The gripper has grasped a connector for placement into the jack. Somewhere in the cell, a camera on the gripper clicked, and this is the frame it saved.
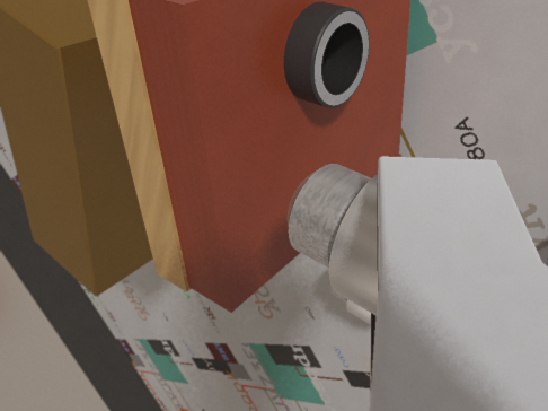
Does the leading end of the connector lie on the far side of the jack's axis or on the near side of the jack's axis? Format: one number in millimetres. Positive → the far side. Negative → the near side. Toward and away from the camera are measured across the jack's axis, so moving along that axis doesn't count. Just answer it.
-27.1
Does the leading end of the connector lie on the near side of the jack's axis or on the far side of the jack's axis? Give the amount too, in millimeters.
Near side, 27.1 mm
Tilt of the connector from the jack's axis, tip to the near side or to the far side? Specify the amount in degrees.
Far side, 1 degree
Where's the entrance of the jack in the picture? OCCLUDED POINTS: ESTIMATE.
(343, 59)
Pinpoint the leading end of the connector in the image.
(309, 202)
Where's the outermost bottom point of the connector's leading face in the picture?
(298, 233)
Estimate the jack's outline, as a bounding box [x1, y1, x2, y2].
[321, 22, 362, 95]
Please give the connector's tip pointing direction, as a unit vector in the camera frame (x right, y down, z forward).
[-0.82, -0.35, 0.46]
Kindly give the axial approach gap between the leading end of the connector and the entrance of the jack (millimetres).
20.2 mm
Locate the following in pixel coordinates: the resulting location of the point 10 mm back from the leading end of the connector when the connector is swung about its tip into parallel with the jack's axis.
(352, 221)
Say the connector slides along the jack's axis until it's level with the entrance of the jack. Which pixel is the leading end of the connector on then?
(231, 169)
